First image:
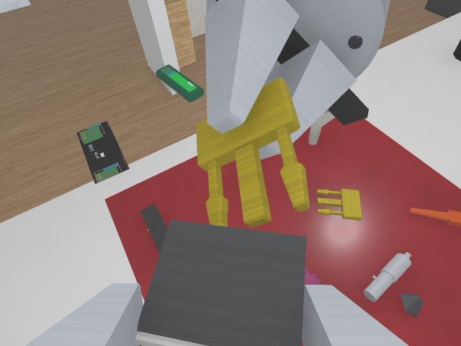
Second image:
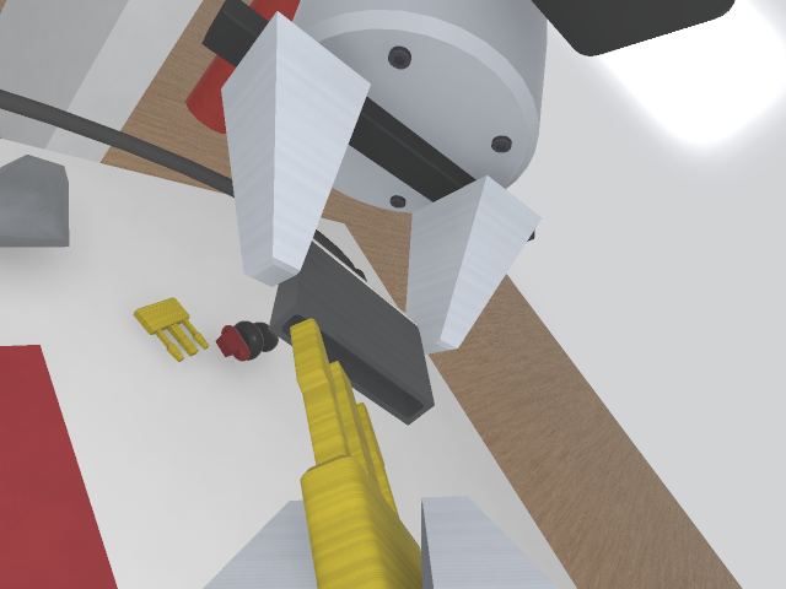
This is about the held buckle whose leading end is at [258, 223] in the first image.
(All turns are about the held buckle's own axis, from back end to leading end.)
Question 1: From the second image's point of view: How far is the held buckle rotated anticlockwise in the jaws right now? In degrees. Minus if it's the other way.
15

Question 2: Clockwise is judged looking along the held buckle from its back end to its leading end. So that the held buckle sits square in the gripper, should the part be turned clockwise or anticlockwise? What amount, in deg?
clockwise, 15°

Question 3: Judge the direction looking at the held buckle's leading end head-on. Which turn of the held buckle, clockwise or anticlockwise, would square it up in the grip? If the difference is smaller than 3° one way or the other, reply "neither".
anticlockwise

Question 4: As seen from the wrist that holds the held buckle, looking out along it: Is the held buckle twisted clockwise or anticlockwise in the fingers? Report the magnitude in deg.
anticlockwise, 15°
